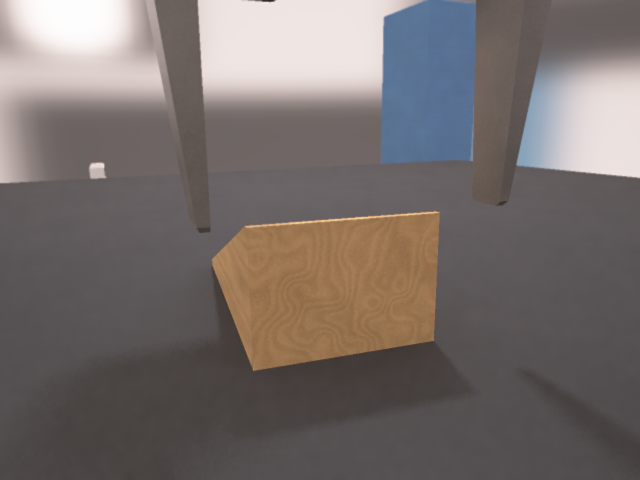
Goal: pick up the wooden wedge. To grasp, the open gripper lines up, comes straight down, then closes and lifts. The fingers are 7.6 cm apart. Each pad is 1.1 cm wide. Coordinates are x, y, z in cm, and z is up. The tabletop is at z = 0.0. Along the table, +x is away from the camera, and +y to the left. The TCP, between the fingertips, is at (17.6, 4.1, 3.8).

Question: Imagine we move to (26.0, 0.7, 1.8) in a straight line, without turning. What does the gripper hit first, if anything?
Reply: The wooden wedge
